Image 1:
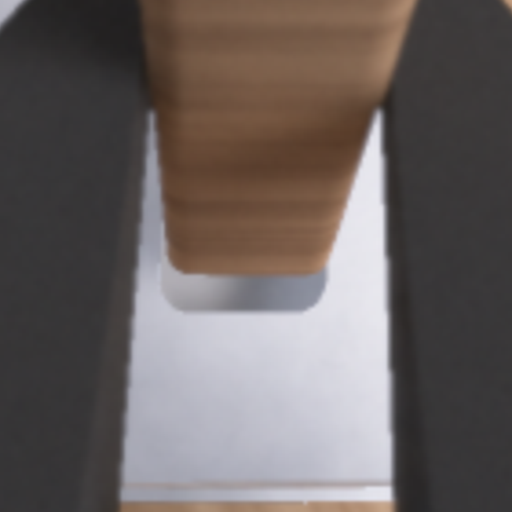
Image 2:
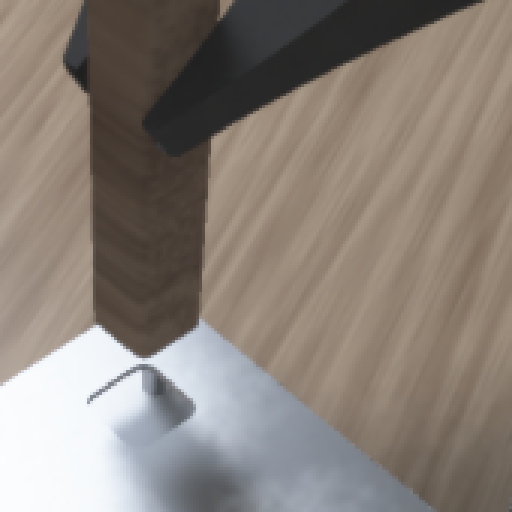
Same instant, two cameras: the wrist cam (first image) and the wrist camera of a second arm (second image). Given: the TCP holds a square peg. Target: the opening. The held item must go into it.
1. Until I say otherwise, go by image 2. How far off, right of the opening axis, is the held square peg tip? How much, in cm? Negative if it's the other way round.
0.04

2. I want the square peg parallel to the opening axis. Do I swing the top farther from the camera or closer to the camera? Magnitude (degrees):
1° closer

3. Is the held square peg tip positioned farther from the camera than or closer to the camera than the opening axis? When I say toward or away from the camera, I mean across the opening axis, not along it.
Farther

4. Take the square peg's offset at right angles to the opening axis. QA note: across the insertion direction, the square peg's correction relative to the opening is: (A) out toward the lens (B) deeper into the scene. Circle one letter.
A

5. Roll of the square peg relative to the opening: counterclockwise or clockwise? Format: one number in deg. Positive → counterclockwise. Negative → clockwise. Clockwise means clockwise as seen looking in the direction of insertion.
0

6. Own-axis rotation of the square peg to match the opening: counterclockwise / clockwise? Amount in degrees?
0°
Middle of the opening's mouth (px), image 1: [244, 227]
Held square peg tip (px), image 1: [250, 191]
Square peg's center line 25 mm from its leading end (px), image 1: [258, 117]
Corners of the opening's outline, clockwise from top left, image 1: [165, 143], [328, 144], [326, 313], [157, 313]
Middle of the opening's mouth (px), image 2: [141, 405]
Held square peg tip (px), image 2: [146, 320]
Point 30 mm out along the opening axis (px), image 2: [145, 281]
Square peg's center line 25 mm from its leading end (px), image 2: [149, 201]
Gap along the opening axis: 2.02 cm
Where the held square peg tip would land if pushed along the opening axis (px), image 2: [143, 400]
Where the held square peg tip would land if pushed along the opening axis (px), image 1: [249, 237]

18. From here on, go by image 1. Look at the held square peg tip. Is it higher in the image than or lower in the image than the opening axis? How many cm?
0.10 cm lower

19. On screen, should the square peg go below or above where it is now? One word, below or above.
above

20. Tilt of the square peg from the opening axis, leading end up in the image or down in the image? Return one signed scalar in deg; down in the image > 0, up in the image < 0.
0
